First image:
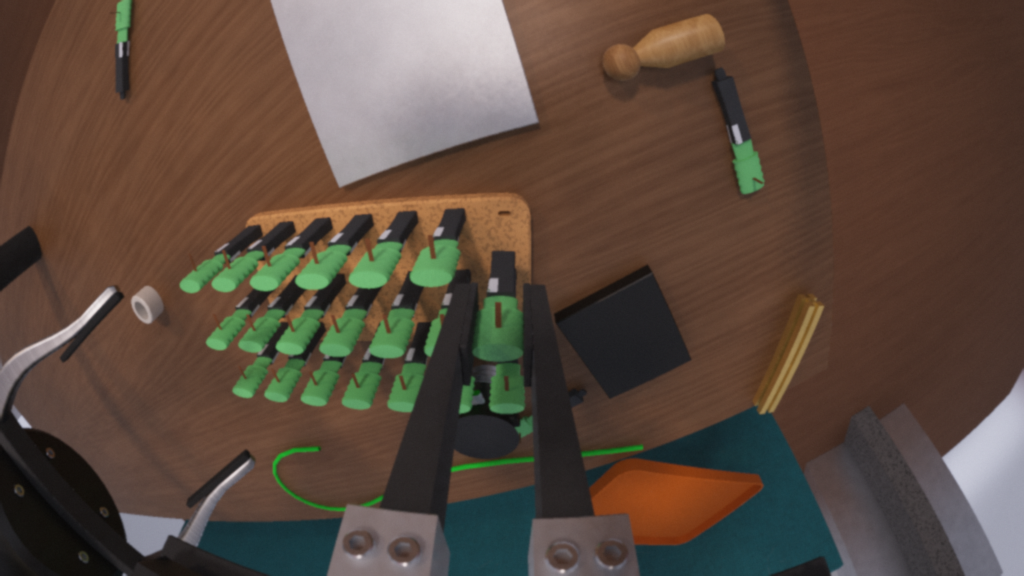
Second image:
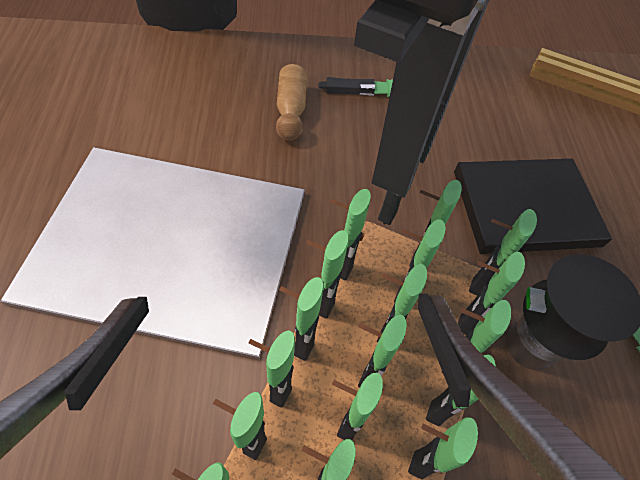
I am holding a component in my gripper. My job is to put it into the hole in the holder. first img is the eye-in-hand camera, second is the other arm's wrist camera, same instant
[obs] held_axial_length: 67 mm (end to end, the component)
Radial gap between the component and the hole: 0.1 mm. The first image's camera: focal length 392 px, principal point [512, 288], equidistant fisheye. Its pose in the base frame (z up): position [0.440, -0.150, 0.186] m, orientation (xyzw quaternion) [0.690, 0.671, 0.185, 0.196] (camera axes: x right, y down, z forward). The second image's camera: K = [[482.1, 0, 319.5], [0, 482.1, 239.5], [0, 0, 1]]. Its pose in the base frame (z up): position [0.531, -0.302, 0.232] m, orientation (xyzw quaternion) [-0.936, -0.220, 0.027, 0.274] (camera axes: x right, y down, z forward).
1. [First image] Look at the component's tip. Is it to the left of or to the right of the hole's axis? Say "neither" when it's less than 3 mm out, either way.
neither

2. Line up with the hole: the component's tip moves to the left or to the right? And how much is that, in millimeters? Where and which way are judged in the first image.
1.0 mm left

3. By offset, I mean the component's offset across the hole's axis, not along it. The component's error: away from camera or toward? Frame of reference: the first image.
Away from the camera.

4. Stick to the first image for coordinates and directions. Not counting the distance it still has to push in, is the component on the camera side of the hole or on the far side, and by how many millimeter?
On the far side, 10.0 mm.

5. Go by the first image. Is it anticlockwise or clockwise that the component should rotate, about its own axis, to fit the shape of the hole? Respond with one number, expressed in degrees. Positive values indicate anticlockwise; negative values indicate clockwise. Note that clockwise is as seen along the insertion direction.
2

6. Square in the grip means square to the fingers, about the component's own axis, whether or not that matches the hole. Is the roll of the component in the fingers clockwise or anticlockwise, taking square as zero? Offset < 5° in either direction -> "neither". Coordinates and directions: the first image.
neither
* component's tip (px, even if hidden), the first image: [503, 252]
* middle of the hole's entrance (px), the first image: [504, 213]
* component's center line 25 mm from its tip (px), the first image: [502, 281]
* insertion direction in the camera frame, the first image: [0.01, -0.52, 0.85]
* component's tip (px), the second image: [385, 221]
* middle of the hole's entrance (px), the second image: [361, 236]
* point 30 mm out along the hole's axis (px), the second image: [369, 205]
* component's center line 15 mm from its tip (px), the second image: [391, 204]
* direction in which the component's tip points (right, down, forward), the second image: [-0.07, 0.52, 0.85]
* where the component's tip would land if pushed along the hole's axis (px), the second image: [377, 244]
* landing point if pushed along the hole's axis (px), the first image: [505, 232]

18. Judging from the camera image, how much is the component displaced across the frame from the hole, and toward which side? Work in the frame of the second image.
9.9 mm toward the right

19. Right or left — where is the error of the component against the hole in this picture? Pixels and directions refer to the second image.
Right
